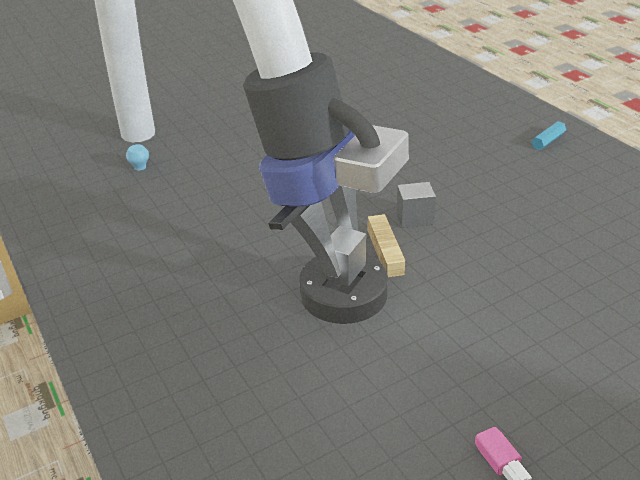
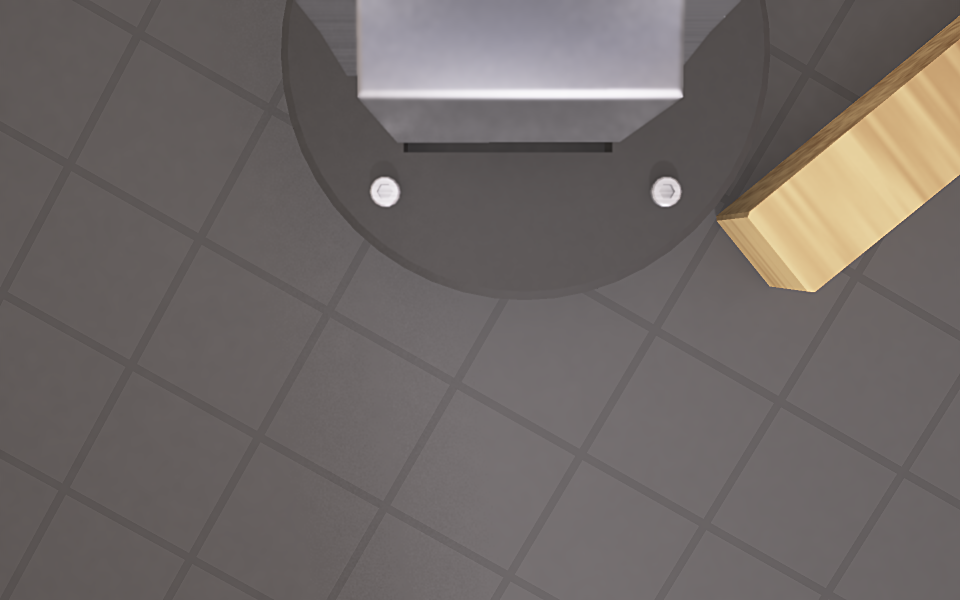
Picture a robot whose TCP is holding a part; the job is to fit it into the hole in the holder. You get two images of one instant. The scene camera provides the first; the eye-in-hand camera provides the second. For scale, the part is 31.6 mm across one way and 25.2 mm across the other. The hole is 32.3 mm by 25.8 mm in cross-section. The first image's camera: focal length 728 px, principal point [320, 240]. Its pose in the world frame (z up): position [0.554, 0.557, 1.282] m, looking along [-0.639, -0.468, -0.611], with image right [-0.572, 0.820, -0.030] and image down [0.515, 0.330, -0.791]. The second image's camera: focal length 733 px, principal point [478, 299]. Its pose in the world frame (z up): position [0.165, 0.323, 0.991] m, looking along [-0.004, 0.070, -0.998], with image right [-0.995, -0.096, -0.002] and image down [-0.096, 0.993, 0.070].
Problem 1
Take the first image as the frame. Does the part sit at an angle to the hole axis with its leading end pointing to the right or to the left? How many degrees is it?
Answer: 0°
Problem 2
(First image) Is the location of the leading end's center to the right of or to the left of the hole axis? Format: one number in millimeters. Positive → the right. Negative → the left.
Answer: 0
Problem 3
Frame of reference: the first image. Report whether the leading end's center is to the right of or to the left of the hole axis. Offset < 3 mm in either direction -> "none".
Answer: none
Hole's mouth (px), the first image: [344, 278]
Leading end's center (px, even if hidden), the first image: [343, 271]
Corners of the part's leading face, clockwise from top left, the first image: [339, 256], [364, 265], [348, 286], [322, 277]
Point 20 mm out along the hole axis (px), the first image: [343, 260]
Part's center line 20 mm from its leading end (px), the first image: [343, 252]
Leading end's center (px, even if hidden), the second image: [508, 52]
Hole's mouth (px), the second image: [508, 67]
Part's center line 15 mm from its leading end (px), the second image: [512, 21]
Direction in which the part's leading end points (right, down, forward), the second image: [0.01, -0.08, 1.00]
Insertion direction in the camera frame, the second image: [0.00, -0.07, 1.00]
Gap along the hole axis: 8 mm
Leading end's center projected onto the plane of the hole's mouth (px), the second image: [506, 67]
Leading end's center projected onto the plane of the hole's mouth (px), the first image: [344, 278]
